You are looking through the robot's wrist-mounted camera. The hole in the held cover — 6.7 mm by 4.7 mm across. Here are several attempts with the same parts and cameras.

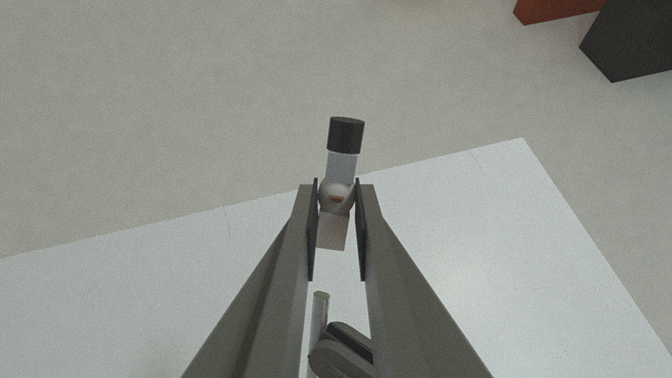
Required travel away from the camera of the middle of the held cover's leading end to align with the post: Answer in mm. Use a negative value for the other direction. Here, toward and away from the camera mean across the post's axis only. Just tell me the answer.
-2.8
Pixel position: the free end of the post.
x=321, y=295
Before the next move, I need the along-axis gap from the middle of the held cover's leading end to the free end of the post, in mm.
19.8

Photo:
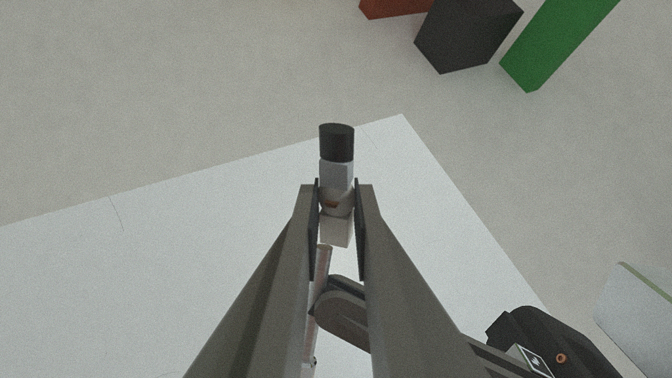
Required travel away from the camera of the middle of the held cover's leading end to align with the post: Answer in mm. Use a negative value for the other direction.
-0.3
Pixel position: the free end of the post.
x=324, y=247
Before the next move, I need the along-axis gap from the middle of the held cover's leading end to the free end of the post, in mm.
4.2

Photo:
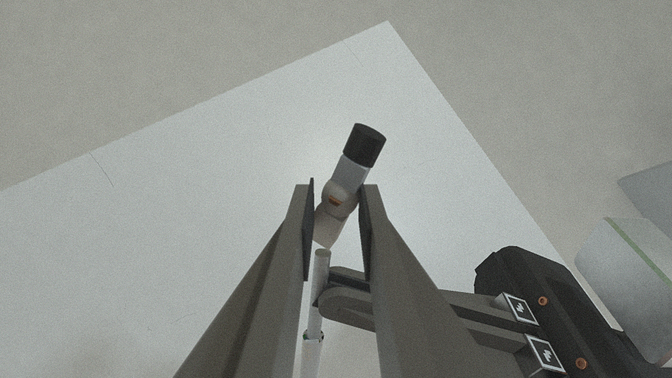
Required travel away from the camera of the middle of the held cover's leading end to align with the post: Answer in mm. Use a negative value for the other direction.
0.5
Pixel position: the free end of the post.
x=323, y=252
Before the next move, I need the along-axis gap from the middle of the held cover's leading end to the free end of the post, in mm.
8.1

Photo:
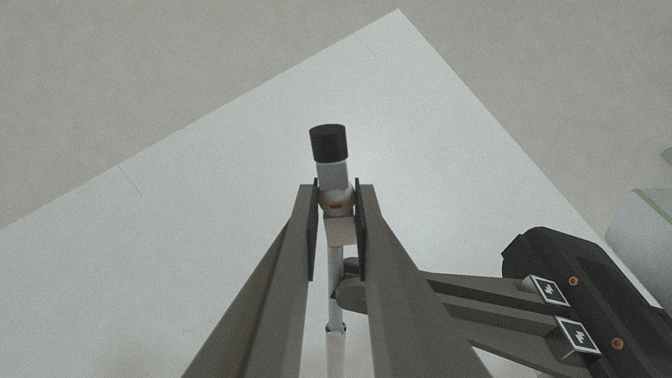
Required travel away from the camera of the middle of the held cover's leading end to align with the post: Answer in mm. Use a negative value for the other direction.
1.8
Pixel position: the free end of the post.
x=335, y=243
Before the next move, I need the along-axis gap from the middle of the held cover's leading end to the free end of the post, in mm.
4.8

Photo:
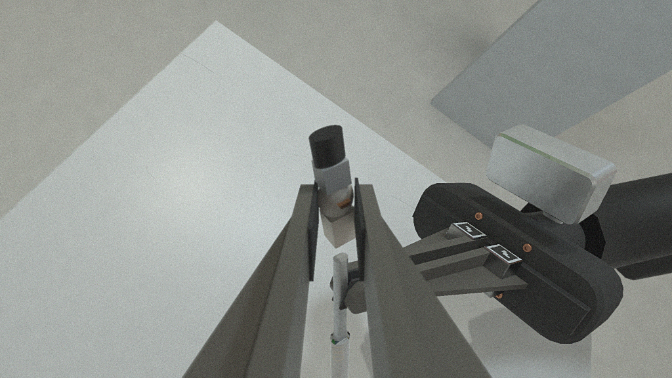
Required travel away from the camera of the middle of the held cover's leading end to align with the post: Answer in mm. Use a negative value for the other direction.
1.3
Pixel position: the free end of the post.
x=340, y=257
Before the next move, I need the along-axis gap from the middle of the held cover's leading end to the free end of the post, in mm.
12.7
